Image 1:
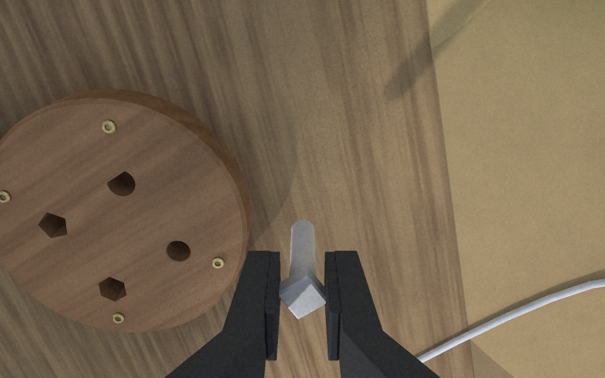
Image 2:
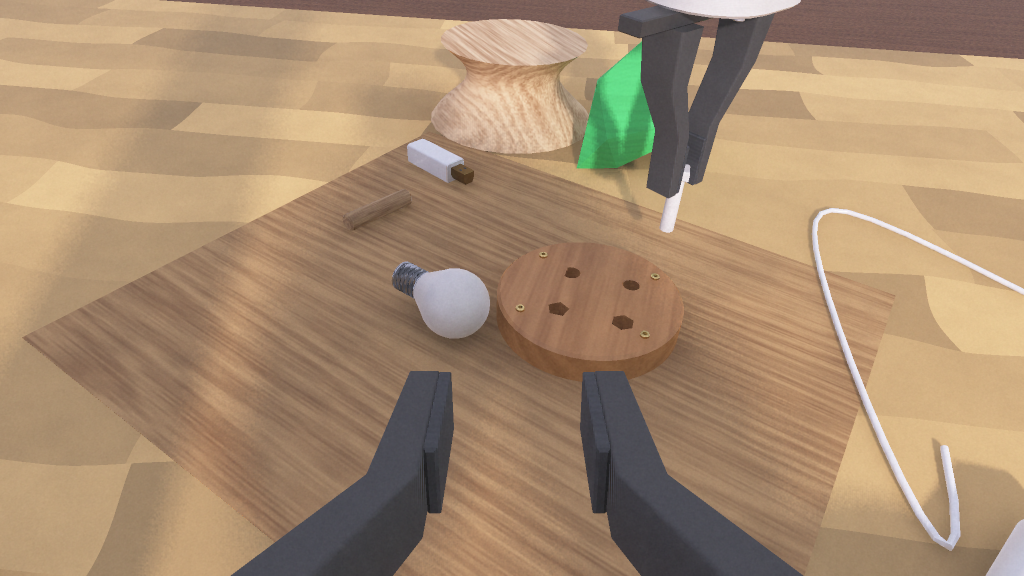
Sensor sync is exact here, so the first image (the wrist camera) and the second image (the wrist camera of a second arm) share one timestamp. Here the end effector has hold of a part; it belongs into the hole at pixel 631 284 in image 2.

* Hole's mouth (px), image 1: (178, 251)
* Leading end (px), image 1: (302, 229)
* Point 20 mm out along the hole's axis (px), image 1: (161, 288)
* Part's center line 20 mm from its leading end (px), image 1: (302, 266)
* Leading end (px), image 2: (666, 229)
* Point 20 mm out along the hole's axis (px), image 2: (638, 248)
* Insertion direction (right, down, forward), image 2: [-0.04, 0.78, 0.62]
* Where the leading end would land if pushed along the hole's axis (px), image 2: (663, 241)
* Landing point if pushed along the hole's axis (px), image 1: (302, 218)
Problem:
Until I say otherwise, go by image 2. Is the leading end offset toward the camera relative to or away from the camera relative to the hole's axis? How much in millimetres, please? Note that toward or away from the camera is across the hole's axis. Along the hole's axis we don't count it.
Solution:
40.7 mm away
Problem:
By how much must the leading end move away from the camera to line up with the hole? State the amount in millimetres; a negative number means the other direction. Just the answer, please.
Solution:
-40.7
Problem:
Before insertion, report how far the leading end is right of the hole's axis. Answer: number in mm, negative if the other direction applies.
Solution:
+10.6
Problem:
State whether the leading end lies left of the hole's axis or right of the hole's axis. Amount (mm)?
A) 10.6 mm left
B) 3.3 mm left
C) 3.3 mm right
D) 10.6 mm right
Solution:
D
